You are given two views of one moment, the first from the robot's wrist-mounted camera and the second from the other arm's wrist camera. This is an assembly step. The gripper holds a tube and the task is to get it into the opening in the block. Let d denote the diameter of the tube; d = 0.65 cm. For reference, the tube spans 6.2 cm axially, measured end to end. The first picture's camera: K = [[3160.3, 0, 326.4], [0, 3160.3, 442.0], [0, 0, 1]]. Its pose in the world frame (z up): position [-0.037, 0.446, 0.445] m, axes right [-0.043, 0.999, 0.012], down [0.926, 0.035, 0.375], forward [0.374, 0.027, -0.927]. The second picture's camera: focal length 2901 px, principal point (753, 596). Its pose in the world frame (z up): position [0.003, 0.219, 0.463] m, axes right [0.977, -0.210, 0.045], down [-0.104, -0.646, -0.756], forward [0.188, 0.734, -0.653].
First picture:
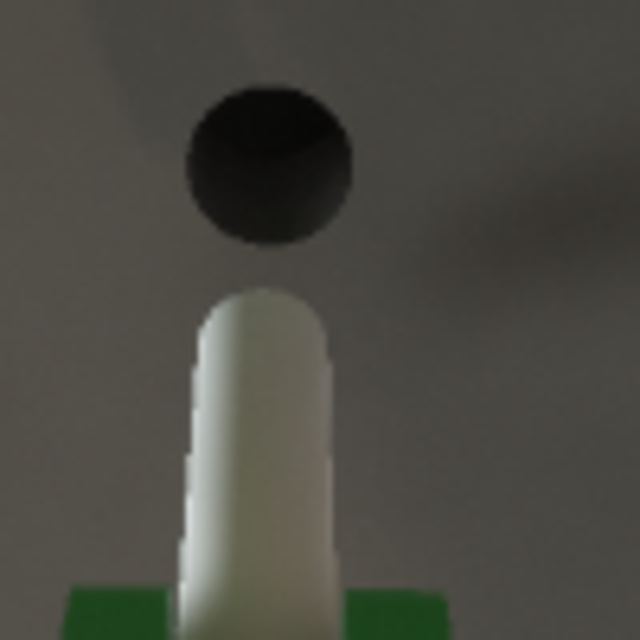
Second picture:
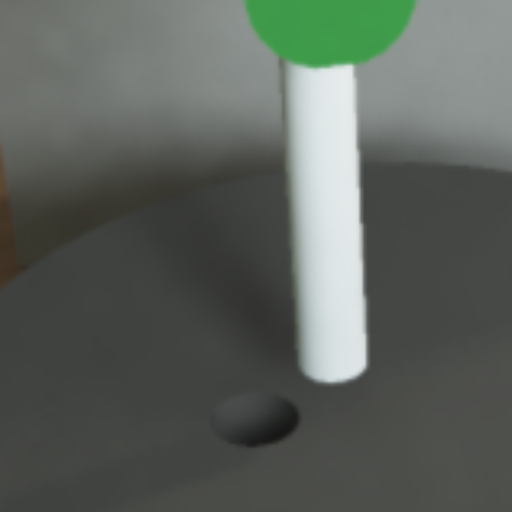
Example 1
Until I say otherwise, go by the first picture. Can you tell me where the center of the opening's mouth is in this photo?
(269, 166)
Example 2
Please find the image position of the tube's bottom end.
(262, 350)
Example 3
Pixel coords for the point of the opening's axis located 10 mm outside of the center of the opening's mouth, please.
(268, 227)
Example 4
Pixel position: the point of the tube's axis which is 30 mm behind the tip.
(257, 605)
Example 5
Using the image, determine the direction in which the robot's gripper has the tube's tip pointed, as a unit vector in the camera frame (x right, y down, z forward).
[-0.01, -0.38, 0.92]
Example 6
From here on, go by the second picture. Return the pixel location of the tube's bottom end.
(332, 361)
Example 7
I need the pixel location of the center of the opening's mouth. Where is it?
(255, 419)
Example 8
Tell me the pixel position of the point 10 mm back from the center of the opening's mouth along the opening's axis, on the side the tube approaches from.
(247, 335)
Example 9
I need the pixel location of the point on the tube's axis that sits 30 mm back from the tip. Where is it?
(317, 89)
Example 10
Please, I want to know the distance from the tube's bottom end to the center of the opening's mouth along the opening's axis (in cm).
0.61 cm
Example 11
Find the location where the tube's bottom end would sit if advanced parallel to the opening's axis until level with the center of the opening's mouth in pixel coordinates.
(335, 412)
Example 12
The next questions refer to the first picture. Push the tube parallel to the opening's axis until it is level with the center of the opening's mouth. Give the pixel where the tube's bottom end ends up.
(263, 309)
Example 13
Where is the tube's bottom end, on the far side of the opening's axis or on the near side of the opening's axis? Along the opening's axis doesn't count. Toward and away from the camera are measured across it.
far side
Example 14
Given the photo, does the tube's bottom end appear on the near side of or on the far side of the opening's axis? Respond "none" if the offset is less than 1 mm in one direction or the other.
far side
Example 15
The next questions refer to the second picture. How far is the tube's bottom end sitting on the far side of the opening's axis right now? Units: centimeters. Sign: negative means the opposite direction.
0.03
